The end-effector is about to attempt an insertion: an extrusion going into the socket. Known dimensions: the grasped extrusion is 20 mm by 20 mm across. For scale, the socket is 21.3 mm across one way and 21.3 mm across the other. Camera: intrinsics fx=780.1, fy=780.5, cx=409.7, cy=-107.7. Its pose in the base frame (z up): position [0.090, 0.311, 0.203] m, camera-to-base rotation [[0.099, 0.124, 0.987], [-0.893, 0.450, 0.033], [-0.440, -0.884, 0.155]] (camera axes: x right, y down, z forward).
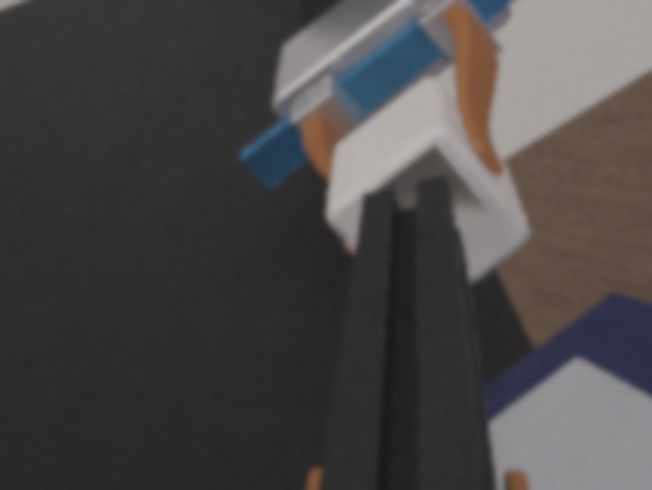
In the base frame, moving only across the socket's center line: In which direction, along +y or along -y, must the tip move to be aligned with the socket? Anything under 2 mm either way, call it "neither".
-y
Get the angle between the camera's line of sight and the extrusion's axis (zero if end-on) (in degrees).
25°
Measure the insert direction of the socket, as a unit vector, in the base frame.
[0.97, 0.03, 0.25]
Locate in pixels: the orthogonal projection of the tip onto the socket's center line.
(429, 218)
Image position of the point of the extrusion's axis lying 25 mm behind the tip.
(415, 282)
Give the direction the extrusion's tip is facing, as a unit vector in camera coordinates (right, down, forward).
[0.00, -0.04, 1.00]
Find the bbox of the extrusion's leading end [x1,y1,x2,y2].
[363, 174, 466, 275]
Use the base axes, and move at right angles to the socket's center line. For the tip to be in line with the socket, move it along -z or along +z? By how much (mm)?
-z, 0.1 mm
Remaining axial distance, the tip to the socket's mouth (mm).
7.0 mm
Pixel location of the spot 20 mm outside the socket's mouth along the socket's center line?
(433, 248)
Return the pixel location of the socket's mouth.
(427, 203)
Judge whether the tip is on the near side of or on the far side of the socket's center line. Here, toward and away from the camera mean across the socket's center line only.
far side
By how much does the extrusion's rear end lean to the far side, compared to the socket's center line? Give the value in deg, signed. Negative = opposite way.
-3
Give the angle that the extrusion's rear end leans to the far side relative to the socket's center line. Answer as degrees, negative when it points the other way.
-3
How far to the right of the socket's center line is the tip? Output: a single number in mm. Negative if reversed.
-3.4
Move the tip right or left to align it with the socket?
right
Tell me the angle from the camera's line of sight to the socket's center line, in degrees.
27°
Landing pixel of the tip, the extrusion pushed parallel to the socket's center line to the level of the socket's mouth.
(413, 210)
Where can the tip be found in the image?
(415, 224)
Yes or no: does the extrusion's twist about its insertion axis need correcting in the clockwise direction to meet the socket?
No
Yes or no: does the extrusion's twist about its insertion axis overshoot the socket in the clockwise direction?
Yes
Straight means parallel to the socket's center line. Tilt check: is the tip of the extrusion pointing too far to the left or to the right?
right
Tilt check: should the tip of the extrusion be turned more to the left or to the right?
left
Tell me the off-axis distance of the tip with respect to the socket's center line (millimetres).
3.6 mm
